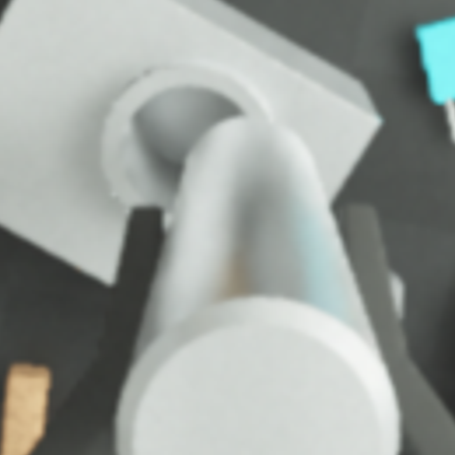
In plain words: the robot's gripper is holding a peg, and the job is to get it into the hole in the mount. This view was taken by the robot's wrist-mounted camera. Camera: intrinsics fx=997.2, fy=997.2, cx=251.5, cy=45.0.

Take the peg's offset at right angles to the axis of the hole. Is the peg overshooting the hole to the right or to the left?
right
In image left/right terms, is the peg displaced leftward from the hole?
No
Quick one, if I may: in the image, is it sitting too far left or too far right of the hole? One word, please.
right
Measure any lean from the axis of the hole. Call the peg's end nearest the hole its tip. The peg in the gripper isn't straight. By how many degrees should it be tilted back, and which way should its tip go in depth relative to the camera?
4.7°, tip toward the camera
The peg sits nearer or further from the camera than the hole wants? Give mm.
Nearer, 4 mm.
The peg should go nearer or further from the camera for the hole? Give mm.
Further, 4 mm.
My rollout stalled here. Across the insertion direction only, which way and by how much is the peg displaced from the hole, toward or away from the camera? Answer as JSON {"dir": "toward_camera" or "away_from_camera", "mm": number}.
{"dir": "toward_camera", "mm": 4}
